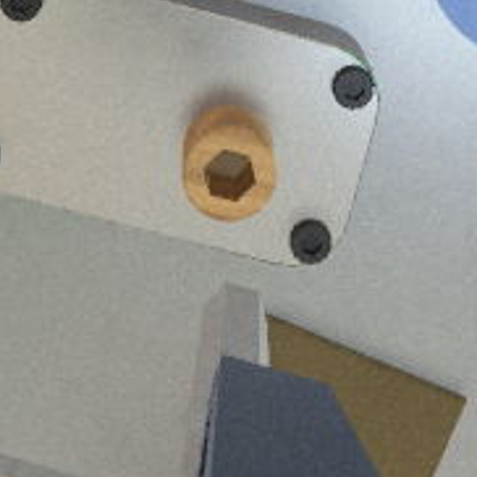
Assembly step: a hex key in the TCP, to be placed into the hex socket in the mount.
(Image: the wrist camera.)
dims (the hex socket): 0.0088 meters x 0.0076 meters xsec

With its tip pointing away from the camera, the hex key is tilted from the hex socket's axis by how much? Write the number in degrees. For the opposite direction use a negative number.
12
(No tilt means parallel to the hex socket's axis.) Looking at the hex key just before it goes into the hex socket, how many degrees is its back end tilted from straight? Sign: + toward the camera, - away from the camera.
+12°
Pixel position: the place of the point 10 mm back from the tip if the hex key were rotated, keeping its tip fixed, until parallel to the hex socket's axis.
(237,355)
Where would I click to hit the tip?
(235,315)
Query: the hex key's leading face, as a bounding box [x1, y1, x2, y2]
[208, 286, 262, 344]
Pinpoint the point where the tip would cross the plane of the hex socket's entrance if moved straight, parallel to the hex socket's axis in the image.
(227,182)
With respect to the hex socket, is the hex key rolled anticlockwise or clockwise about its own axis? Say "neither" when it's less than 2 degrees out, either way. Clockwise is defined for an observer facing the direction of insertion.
neither
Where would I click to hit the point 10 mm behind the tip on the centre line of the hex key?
(234,337)
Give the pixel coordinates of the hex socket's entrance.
(229,175)
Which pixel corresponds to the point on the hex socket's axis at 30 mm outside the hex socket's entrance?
(235,259)
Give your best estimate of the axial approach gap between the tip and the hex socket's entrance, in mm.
44
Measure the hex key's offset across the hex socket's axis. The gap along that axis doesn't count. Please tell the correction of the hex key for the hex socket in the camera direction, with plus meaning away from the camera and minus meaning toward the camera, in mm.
-1 mm
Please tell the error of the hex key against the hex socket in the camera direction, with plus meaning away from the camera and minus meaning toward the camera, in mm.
+1 mm
